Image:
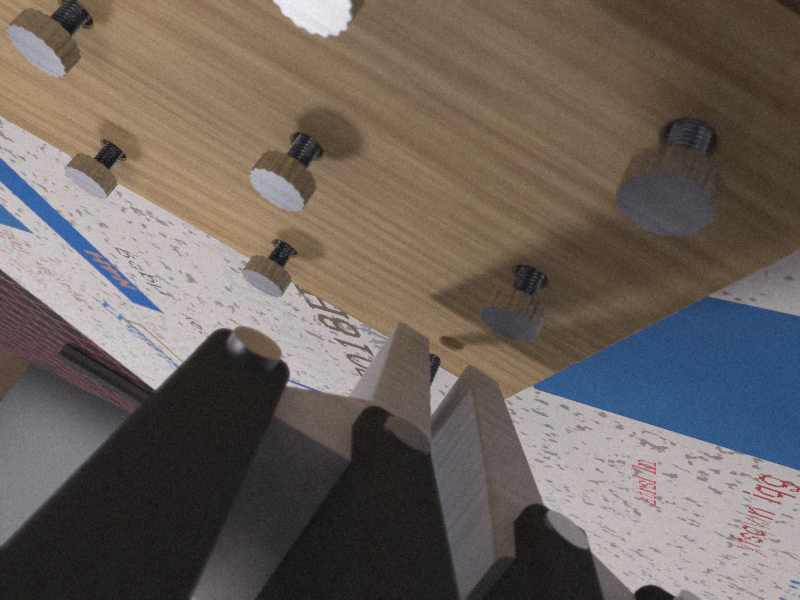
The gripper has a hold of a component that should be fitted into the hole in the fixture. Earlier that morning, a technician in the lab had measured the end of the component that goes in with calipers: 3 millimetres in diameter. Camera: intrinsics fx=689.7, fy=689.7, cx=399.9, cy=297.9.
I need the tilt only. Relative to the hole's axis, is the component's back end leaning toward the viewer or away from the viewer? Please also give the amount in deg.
13 degrees toward
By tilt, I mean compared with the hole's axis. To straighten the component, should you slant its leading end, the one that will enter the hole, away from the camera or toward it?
toward
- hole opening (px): x=452, y=344
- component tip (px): x=432, y=358
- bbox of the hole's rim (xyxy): [440, 337, 463, 351]
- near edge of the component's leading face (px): x=434, y=353
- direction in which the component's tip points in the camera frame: [0.37, -0.71, 0.60]
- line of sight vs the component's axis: 57 degrees
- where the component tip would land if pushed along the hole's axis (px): x=441, y=340
